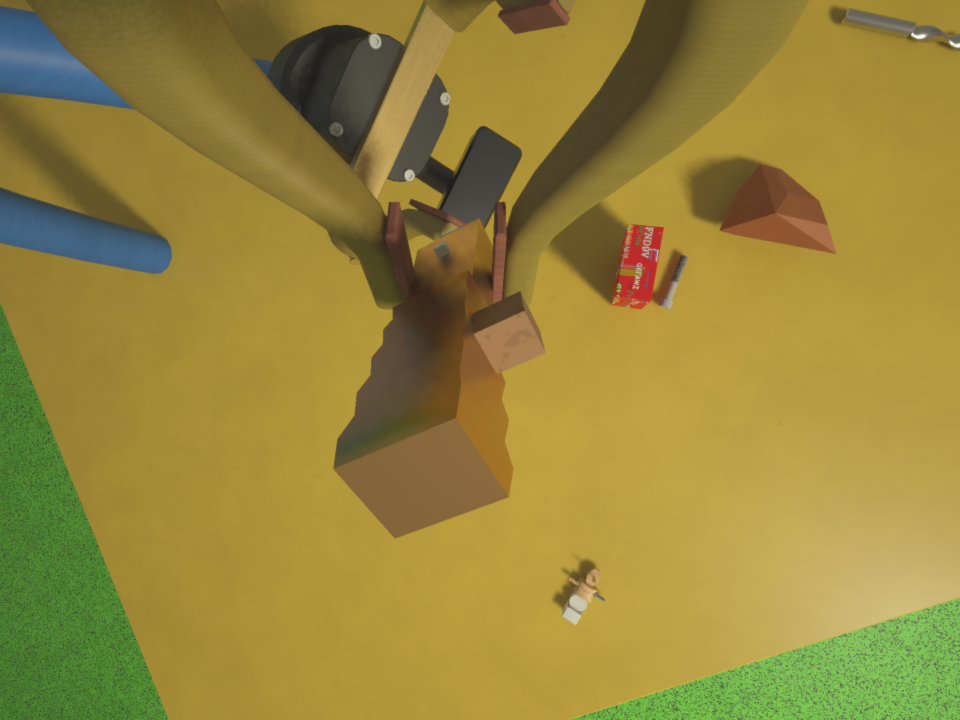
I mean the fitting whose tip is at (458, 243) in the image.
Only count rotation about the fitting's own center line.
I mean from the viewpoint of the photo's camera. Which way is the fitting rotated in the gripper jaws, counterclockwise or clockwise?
counterclockwise
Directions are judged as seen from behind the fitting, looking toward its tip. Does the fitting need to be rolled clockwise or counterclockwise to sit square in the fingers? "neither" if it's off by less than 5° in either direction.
clockwise
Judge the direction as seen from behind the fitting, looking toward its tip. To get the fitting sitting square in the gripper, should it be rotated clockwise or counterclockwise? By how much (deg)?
27.0° clockwise
